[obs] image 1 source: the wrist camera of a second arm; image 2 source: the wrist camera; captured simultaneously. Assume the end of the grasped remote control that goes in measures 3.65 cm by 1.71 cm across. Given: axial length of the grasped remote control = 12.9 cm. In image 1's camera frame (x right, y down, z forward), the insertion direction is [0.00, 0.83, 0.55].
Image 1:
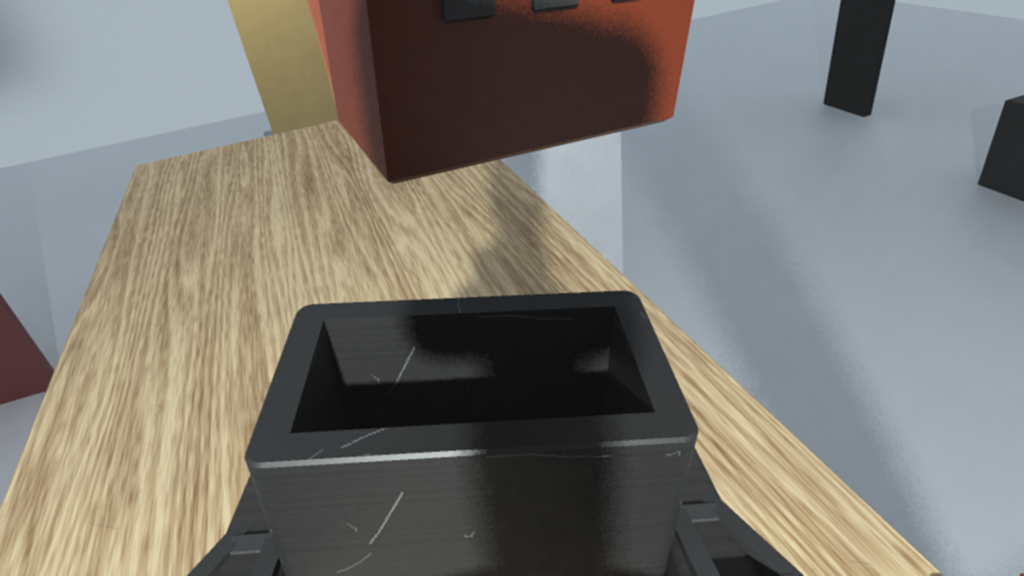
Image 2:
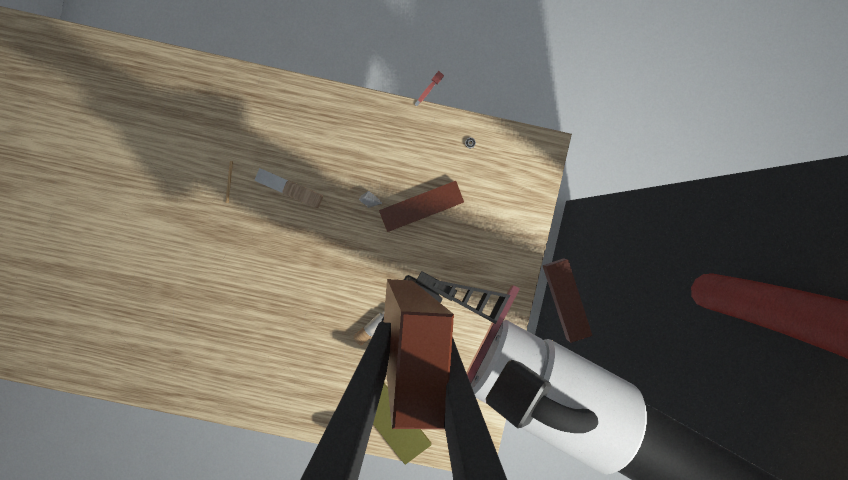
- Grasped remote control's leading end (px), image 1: x=508, y=125
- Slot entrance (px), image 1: x=473, y=361
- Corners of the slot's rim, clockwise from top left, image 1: x=323, y=319, x=614, y=306, x=655, y=412, x=290, y=433
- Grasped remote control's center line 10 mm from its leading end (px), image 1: x=509, y=39
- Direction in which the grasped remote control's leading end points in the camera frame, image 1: [-0.02, 0.79, 0.61]
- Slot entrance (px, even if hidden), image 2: x=410, y=317
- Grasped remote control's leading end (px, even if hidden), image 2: x=397, y=307
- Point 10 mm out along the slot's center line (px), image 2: x=410, y=320
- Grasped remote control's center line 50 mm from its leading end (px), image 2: x=403, y=321
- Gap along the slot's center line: 25.3 mm
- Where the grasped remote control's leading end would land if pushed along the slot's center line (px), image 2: x=397, y=302
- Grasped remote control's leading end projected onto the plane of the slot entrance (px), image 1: x=508, y=298

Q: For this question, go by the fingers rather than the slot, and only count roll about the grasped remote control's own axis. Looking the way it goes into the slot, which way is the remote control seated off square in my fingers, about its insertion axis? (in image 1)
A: Clockwise

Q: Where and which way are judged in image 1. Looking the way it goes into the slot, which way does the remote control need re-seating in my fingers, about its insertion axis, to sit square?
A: Counterclockwise

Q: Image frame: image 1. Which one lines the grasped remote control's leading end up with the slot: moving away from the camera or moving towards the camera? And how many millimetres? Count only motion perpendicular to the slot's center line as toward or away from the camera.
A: Towards, 13.8 mm

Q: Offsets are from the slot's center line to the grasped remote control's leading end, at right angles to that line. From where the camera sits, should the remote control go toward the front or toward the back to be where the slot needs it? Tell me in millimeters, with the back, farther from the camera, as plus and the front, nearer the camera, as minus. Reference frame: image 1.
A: -13.8 mm

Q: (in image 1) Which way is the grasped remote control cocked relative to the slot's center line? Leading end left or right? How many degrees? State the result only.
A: Left, 1 degree

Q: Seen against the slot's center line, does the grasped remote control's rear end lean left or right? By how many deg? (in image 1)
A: Right, 1 degree

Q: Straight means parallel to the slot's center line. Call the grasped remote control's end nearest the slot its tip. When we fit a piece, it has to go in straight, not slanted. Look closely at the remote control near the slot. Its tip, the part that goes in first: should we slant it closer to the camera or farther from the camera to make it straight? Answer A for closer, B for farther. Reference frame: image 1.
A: A

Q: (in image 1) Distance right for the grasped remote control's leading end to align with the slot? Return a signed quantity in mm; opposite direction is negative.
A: -4.9

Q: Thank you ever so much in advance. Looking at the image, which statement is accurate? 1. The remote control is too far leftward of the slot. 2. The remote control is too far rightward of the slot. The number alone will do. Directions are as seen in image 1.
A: 2

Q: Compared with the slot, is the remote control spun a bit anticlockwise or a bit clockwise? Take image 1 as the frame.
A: anticlockwise

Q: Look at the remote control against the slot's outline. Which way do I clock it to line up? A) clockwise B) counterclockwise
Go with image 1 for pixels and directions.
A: A

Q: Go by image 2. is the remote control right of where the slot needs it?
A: no

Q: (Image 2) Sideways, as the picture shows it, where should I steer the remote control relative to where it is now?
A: Further right

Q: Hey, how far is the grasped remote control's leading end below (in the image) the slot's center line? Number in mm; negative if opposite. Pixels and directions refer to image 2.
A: -11.3

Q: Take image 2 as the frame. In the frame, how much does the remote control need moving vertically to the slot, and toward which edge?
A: 11.3 mm, toward the bottom edge
